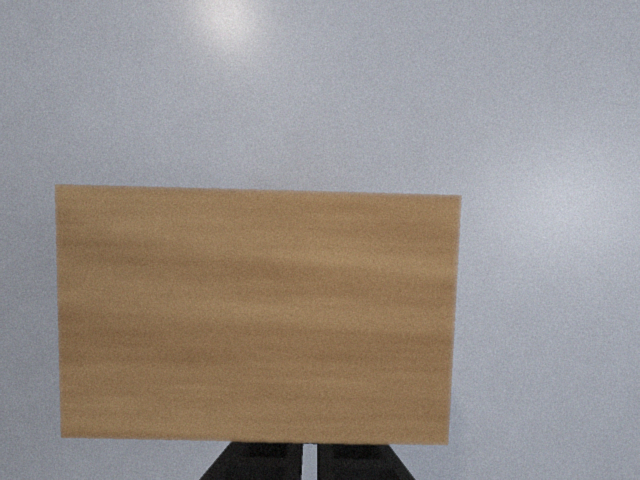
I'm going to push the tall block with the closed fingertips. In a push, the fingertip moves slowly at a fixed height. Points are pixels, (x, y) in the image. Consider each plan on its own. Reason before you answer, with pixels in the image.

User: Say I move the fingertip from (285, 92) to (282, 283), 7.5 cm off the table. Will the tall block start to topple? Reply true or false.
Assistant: Center of mass: (288, 262)
The push is 7.5 cm up, and the edge of the base is 1.7 cm past the center of mass.
Tipping takes table friction over about 0.2, and most tables have more.
Answer: true

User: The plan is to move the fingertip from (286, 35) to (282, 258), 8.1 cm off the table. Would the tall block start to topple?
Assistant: Center of mass: (288, 262)
The push is 8.1 cm up, and the edge of the base is 1.7 cm past the center of mass.
Tipping takes table friction over about 0.2, and most tables have more.
Answer: Yes
